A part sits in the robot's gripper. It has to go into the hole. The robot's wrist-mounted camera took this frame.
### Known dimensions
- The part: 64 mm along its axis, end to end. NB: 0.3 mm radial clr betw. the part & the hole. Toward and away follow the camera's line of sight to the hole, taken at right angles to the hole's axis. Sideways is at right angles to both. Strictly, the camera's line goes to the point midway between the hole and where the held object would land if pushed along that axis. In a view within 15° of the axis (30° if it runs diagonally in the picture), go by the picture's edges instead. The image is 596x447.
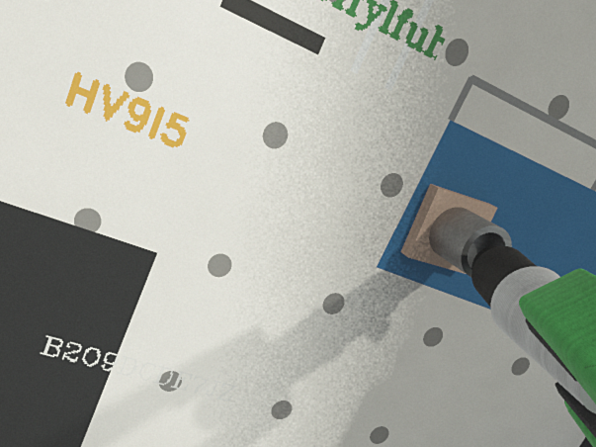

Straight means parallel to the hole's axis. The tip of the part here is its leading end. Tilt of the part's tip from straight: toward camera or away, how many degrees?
Away, 16°
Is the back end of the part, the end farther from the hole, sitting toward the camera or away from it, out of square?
Toward the camera
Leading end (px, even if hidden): (491, 264)
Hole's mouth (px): (486, 252)
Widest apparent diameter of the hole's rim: 43 px
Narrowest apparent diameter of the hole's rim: 33 px
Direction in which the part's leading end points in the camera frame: [0.02, -0.38, 0.92]
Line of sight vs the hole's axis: 38°
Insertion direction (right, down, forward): [-0.26, -0.43, 0.86]
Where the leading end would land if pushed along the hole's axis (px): (484, 260)
